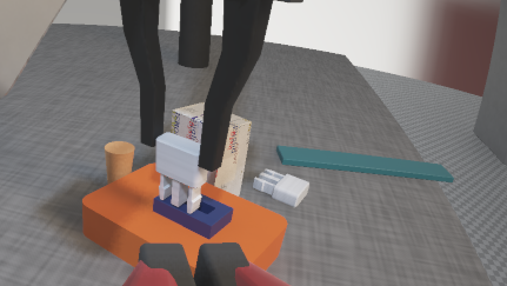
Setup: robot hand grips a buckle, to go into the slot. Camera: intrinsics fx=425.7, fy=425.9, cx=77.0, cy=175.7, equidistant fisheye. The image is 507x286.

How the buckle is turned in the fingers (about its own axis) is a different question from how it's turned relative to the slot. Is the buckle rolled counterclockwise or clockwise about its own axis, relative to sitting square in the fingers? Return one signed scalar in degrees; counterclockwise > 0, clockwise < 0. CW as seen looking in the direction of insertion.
0
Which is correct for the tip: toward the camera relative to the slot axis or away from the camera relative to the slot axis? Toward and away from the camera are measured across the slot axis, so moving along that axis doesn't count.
toward
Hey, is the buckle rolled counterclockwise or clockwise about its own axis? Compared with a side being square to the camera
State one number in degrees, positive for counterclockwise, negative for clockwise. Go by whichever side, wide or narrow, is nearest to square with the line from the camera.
-35
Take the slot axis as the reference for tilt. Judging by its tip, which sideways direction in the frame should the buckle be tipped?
Left
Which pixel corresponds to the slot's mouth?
(193, 202)
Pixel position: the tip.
(179, 202)
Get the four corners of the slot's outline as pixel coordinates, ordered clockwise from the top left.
(171, 197), (180, 191), (216, 208), (207, 214)
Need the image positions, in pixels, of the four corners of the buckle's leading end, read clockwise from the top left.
(159, 198), (168, 192), (199, 207), (190, 214)
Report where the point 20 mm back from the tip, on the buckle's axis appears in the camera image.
(181, 170)
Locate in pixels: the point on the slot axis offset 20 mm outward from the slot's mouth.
(198, 169)
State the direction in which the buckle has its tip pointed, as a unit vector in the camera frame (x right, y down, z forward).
[0.08, 0.85, 0.52]
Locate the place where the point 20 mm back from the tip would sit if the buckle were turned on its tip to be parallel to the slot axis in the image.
(182, 169)
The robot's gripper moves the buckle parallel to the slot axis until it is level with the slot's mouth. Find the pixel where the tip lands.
(179, 204)
